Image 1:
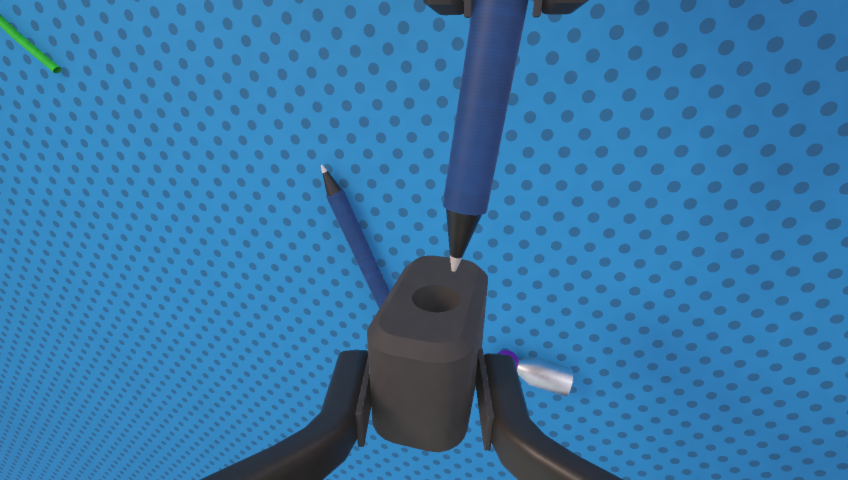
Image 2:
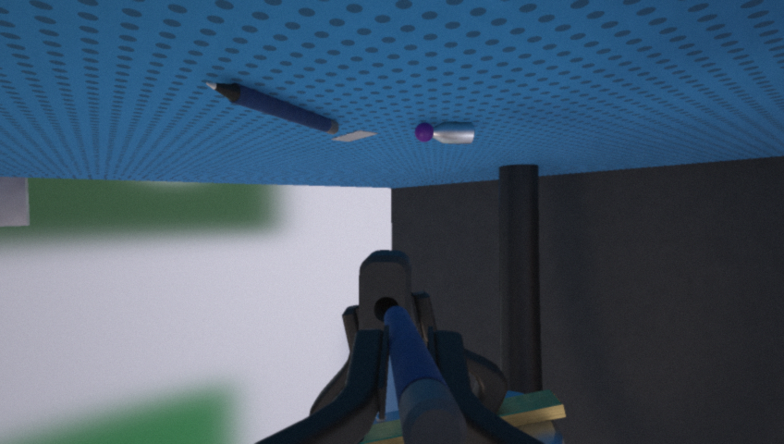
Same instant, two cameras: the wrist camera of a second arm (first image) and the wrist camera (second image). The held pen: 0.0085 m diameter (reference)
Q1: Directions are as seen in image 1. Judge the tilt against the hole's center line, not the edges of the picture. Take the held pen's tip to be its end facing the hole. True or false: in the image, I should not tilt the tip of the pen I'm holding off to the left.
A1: True

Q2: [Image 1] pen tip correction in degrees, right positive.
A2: 6

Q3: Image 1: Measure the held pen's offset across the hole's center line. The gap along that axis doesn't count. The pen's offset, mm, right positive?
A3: 3.4 mm

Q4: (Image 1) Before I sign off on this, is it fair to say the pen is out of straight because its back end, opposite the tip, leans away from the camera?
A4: Yes

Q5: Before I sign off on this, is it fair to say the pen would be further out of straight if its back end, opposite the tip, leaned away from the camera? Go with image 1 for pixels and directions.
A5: Yes
